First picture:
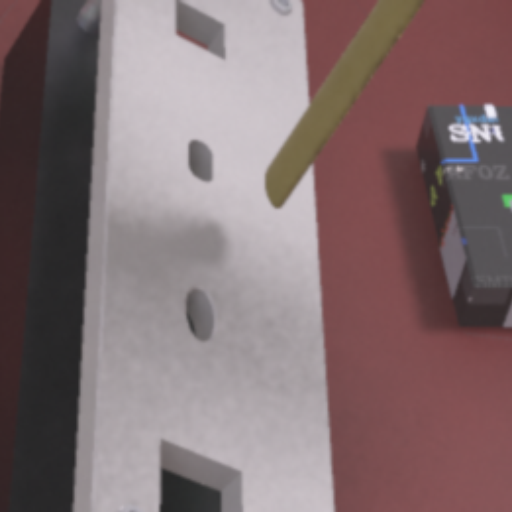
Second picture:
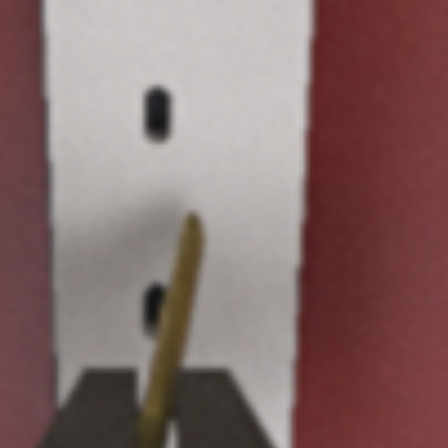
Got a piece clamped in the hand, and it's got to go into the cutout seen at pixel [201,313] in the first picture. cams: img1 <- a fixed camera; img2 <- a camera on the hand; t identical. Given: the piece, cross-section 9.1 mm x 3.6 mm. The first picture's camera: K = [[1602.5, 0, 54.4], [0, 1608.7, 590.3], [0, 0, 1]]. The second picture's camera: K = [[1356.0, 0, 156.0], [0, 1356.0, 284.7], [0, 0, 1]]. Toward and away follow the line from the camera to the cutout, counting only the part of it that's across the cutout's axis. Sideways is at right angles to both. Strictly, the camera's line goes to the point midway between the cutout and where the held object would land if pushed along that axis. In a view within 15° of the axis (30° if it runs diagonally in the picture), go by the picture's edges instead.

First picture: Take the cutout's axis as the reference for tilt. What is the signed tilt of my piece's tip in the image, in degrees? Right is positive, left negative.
6°
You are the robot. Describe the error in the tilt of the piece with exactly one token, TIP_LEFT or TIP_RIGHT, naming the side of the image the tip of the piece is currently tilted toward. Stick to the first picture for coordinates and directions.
TIP_RIGHT
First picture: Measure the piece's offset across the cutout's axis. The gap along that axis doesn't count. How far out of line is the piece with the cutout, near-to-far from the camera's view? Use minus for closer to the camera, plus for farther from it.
+17.9 mm
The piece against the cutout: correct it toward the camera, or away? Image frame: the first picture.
toward the camera
